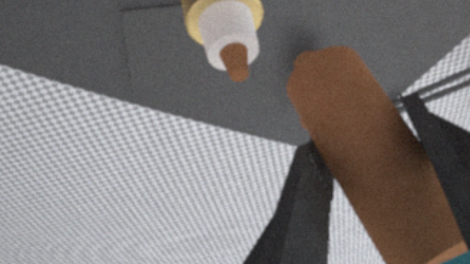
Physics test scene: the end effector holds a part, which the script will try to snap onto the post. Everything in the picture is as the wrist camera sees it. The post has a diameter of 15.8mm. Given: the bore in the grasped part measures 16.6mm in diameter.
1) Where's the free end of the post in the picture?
x=239, y=75

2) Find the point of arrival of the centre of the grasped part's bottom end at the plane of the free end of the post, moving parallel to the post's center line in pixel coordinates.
x=313, y=50

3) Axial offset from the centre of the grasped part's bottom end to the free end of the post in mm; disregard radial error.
9 mm

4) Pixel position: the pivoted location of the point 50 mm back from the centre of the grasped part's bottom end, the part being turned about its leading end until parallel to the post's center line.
x=396, y=255

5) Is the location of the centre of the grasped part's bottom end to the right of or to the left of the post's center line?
Right

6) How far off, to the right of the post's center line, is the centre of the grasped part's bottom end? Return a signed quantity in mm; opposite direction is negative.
20

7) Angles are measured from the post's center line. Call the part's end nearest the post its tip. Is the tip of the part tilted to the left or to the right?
The tip is tilted to the left.

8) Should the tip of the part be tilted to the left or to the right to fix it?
The tip should be tilted to the right.

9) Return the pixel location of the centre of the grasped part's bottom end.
x=323, y=76

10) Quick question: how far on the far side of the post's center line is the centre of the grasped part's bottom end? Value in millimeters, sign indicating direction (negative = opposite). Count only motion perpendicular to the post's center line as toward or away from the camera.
0

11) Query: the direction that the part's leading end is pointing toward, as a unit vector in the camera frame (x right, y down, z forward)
[-0.45, -0.65, 0.61]

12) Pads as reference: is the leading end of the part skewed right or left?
Left

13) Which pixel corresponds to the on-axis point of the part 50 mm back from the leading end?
x=428, y=238
